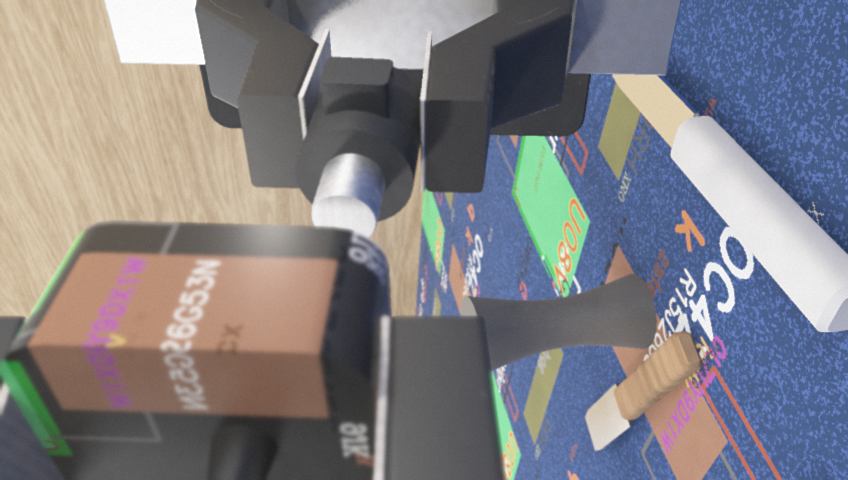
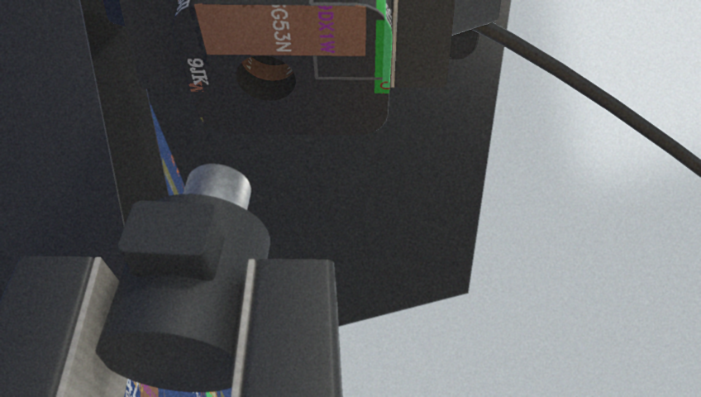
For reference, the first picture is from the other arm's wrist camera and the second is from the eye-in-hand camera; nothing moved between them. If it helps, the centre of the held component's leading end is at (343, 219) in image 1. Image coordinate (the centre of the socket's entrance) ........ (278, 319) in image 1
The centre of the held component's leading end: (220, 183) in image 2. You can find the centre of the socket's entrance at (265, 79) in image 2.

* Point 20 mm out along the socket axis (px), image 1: (305, 216)
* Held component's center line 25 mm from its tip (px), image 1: (368, 123)
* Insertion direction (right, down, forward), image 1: [-0.03, 0.66, -0.75]
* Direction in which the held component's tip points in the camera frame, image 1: [-0.08, 0.68, -0.72]
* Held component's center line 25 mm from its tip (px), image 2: (181, 328)
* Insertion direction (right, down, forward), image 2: [0.01, -0.80, 0.59]
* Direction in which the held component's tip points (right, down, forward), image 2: [0.06, -0.78, 0.62]
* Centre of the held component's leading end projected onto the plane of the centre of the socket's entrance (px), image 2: (238, 87)
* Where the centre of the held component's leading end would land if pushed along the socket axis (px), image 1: (321, 331)
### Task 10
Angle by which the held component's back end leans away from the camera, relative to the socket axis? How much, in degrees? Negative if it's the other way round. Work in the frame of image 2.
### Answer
-1
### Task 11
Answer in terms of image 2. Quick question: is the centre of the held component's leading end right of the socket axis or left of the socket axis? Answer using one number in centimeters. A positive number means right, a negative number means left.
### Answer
-0.44
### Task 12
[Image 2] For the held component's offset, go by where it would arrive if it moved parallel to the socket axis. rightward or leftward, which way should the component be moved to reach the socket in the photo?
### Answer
rightward
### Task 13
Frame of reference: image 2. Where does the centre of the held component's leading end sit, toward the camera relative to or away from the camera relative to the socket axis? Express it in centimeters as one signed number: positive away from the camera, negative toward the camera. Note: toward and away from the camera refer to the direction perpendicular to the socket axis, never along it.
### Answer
+0.33
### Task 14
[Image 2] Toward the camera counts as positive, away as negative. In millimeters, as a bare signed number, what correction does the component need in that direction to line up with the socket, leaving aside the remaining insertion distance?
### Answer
3.3
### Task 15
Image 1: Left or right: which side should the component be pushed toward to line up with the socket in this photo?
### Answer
left
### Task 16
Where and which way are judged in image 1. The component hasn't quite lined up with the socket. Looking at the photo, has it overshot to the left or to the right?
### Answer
It has overshot to the right.
